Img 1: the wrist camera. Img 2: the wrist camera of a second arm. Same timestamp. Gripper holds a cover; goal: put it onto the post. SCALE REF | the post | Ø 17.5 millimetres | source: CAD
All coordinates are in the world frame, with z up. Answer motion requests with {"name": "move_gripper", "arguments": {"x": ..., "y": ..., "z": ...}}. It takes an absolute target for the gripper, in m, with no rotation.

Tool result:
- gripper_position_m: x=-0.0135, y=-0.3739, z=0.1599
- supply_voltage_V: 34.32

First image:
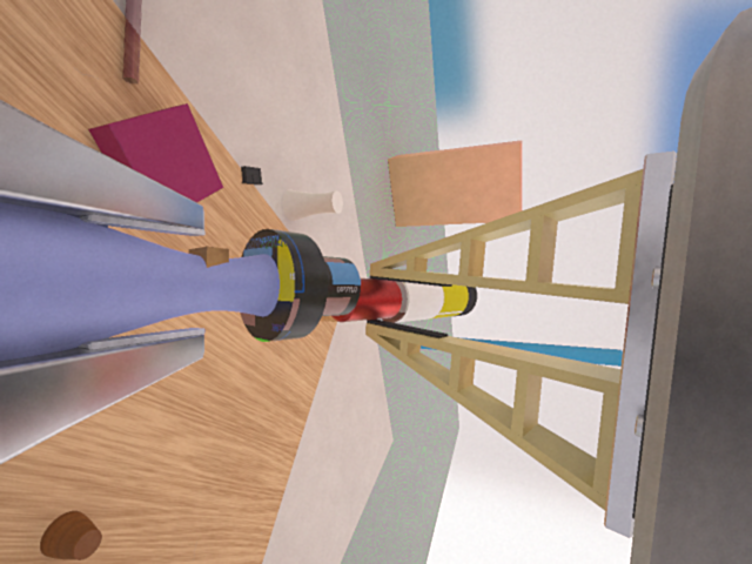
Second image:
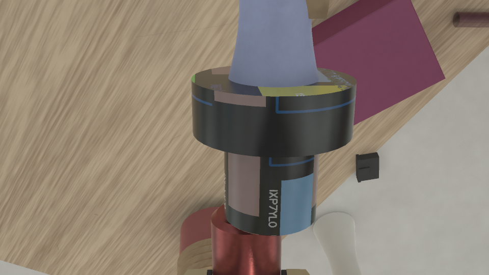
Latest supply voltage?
34.32 V
